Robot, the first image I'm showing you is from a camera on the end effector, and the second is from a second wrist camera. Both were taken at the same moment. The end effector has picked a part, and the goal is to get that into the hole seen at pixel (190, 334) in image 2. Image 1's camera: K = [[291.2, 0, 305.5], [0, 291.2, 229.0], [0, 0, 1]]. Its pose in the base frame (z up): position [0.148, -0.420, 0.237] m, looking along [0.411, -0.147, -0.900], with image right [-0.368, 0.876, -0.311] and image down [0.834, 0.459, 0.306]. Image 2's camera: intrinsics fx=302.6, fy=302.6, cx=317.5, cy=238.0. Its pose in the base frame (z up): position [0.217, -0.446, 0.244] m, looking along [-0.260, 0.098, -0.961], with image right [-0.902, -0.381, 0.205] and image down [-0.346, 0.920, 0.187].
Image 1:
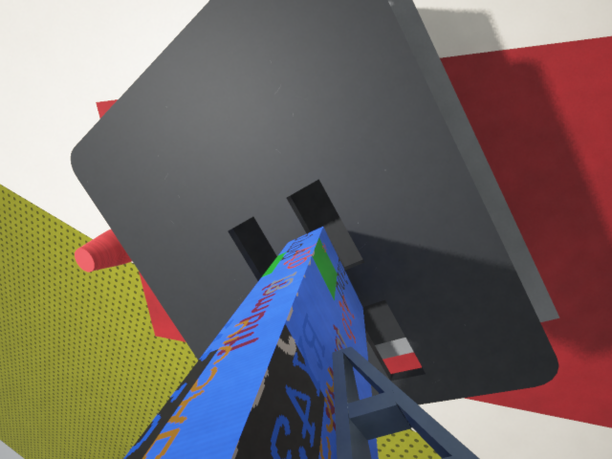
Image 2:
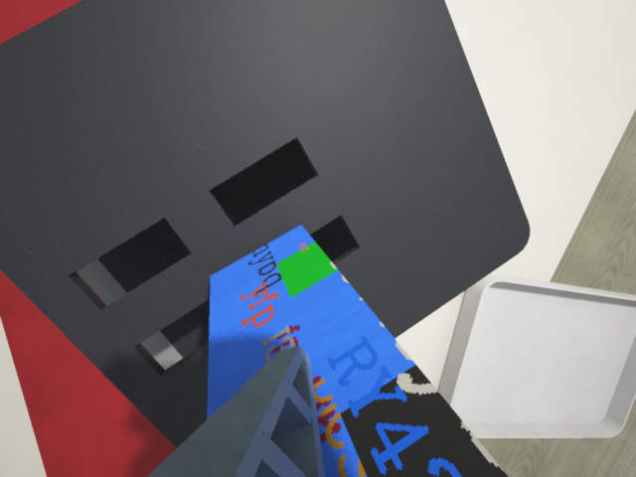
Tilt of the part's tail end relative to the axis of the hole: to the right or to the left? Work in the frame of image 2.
right
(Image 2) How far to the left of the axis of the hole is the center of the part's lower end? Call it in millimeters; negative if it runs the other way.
-19.7
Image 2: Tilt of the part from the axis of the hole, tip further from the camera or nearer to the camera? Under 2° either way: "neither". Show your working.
Tip at (266, 264)
50 mm back along its center line: (306, 376)
If it were straight, that would be at (278, 340)
The difference has a component of 36.6 px further from the camera
At about 5.07 px/mm, that's 36.6 / 5.07 = 7.2 mm
Its tail end leans asin(7.2 / 50) = 8° that way, so its tip points nearer to the camera
Final answer: nearer
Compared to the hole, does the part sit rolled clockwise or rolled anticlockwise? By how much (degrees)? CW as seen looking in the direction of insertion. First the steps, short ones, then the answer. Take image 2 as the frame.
Across its tip, its midline runs from (225, 287) to (305, 241)
Matched to the hole, that would run from (227, 289) to (304, 240)
So it's rolled about 3° clockwise
Final answer: clockwise, 3°
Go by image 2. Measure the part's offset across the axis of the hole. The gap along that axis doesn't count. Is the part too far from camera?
No
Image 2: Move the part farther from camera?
Yes
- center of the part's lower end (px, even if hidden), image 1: (326, 273)
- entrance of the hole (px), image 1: (387, 342)
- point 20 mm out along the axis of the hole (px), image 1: (384, 383)
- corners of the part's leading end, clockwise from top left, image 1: (293, 243), (321, 230), (358, 304), (329, 314)
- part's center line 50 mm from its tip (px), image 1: (307, 365)
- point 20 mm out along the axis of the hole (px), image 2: (176, 369)
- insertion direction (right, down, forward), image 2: [-0.21, -0.19, 0.96]
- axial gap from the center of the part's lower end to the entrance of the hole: 2.5 mm
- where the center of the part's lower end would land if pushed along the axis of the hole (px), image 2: (266, 262)
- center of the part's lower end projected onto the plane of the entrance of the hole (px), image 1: (327, 270)
